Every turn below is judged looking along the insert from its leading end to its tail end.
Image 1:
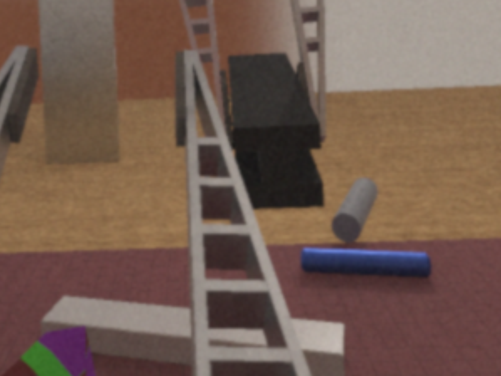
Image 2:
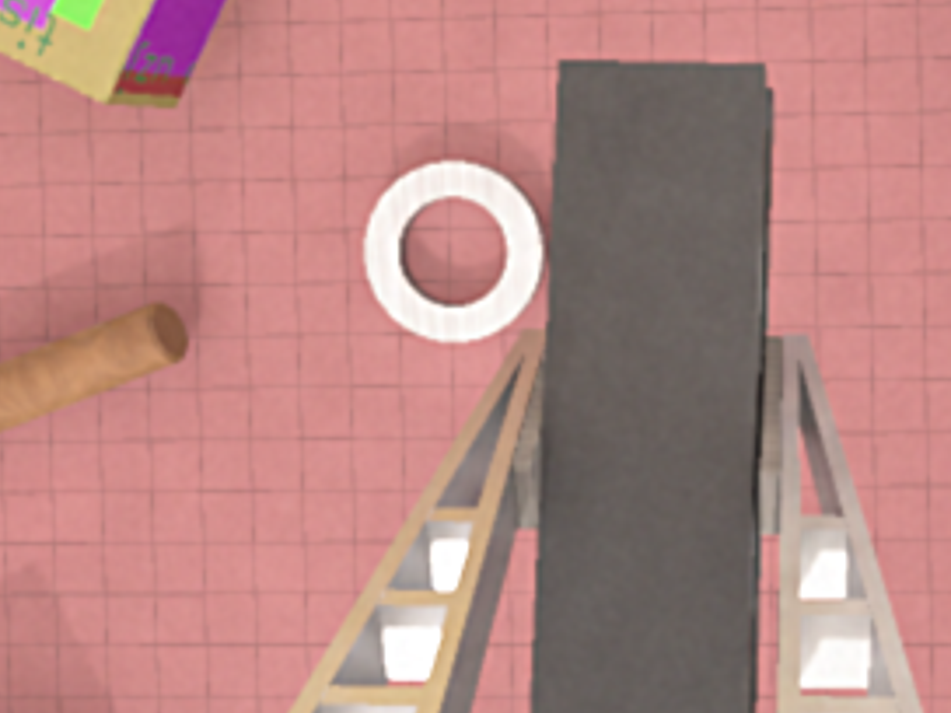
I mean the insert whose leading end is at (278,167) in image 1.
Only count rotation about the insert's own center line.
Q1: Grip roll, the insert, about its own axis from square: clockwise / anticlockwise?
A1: Clockwise
